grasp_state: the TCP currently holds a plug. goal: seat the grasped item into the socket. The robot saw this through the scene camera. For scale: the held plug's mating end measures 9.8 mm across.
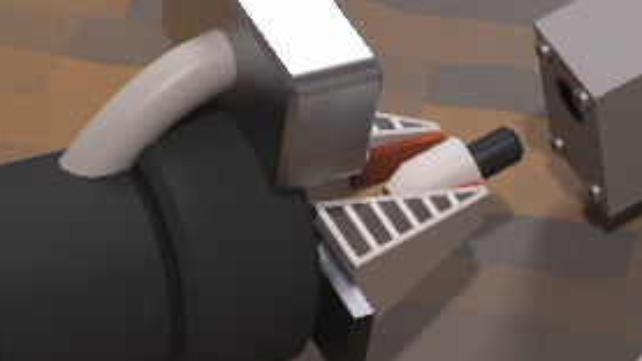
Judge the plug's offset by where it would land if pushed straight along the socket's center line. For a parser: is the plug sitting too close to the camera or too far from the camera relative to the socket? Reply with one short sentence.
It is too far from the camera.
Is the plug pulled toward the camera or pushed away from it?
pushed
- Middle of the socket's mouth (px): [569, 99]
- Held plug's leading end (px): [516, 140]
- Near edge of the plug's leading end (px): [519, 139]
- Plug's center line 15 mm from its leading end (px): [464, 168]
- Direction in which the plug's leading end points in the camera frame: [0.85, -0.46, 0.26]
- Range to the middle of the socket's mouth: 61.9 cm
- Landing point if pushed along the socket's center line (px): [571, 111]
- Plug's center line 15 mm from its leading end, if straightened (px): [463, 168]
